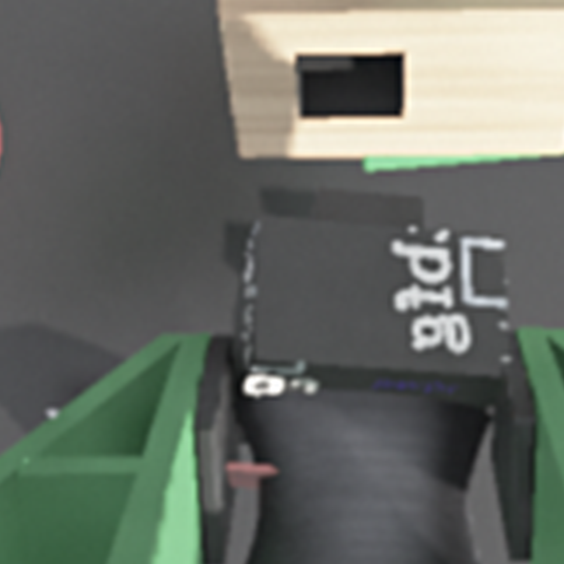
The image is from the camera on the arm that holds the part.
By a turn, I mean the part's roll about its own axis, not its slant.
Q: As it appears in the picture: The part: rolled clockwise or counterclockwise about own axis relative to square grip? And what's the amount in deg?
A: clockwise, 12 deg

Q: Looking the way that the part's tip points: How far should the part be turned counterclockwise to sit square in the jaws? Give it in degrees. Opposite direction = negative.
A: +12

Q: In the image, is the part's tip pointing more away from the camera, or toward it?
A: away

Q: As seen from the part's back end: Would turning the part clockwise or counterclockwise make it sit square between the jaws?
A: counterclockwise

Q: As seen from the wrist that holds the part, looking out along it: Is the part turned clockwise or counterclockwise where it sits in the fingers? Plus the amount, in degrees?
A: clockwise, 12 deg
